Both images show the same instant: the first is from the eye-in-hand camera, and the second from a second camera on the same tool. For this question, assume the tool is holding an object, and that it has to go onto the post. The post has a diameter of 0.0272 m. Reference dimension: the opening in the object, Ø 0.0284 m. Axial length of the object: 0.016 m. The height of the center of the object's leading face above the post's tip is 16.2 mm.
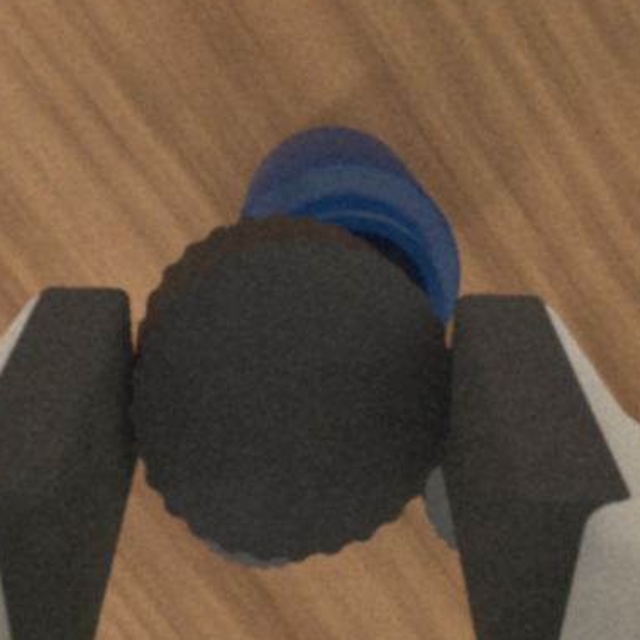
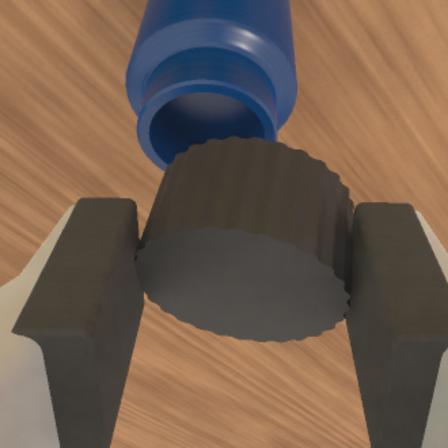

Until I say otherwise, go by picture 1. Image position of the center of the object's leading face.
[277, 350]

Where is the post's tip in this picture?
[349, 308]

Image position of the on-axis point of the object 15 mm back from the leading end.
[296, 397]

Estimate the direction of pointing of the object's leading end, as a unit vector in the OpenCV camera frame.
[-0.17, -0.09, 0.98]

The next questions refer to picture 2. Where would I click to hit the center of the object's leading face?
[256, 203]

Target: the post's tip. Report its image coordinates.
[207, 138]

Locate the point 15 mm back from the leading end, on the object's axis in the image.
[240, 283]

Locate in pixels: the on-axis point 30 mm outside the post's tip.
[193, 272]

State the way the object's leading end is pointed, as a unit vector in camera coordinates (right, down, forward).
[0.16, -0.69, 0.71]

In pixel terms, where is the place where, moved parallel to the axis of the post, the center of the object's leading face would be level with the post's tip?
[256, 139]

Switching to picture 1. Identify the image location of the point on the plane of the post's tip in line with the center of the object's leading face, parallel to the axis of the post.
[280, 305]

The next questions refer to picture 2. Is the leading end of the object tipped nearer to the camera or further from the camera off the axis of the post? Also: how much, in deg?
nearer, 5°

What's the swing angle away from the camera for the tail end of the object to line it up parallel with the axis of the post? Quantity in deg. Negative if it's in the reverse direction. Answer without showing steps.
-5

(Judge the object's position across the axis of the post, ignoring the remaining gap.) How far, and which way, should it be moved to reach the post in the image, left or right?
9.5 mm left

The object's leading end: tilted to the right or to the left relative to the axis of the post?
right

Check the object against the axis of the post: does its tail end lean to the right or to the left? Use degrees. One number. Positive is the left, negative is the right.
9
